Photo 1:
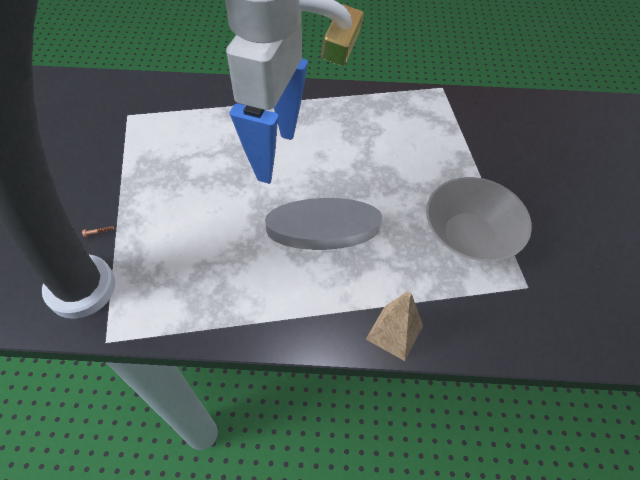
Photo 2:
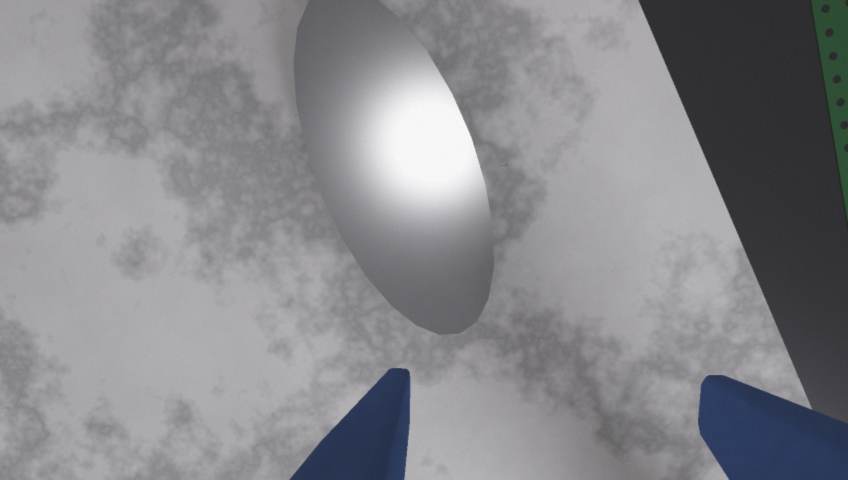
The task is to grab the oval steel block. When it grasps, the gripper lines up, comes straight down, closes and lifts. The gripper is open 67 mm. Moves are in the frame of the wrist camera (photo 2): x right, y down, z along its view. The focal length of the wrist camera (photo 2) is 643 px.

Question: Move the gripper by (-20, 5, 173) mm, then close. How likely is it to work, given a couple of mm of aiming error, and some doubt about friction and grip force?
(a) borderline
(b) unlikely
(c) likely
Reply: b

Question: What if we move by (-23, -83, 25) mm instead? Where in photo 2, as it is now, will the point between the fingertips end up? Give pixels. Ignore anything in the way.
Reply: (449, 71)

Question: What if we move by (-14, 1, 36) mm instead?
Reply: (480, 371)
